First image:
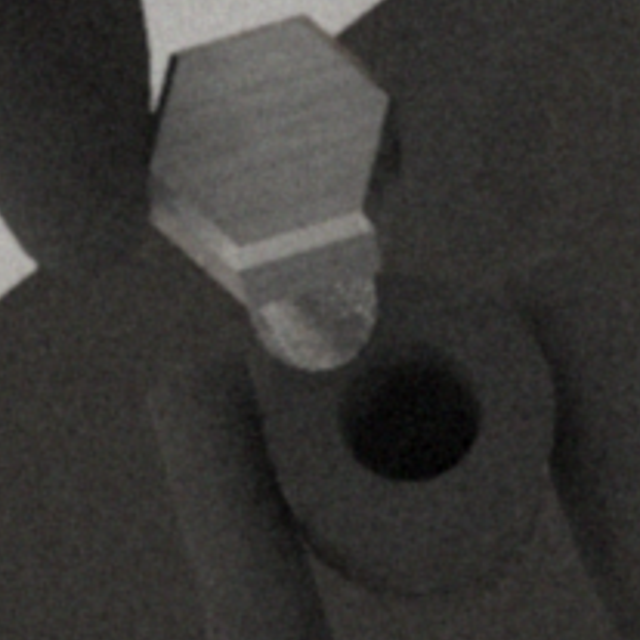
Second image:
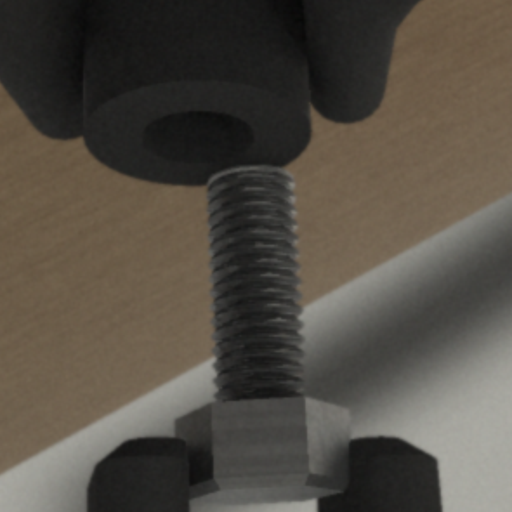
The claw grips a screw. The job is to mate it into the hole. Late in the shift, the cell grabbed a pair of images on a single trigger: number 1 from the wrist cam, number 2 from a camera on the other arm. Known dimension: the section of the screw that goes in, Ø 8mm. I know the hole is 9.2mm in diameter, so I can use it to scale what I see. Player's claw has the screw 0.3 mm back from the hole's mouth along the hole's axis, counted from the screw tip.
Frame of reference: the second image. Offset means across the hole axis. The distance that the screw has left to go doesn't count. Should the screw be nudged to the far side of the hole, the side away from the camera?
No

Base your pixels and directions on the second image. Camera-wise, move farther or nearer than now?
Nearer

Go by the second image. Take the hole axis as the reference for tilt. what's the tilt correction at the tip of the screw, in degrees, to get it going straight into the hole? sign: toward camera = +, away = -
-2.2°

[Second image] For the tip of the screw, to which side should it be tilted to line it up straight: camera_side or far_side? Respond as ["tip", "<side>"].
["tip", "far_side"]

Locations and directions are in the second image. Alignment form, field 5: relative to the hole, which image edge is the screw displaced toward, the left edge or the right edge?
Right edge

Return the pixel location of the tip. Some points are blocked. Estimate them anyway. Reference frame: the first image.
[316, 313]

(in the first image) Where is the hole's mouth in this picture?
[409, 411]

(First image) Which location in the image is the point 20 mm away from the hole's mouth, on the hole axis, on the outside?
[400, 318]

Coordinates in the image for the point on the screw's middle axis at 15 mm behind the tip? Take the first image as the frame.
[293, 225]

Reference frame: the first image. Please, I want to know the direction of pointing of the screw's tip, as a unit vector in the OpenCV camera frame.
[0.03, 0.23, 0.97]

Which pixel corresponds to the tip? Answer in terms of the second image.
[250, 180]

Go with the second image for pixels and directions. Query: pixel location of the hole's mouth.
[198, 138]

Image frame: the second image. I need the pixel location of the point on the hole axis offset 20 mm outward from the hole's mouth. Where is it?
[204, 377]

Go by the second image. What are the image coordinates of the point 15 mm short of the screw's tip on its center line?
[258, 345]

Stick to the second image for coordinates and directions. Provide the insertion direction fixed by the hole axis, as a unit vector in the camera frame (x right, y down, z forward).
[-0.05, -0.94, 0.35]

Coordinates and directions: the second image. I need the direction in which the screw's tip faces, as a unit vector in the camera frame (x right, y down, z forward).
[-0.05, -0.95, 0.31]

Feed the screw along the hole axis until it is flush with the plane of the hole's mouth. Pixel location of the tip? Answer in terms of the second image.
[250, 177]

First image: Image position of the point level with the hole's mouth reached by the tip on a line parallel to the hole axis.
[316, 314]
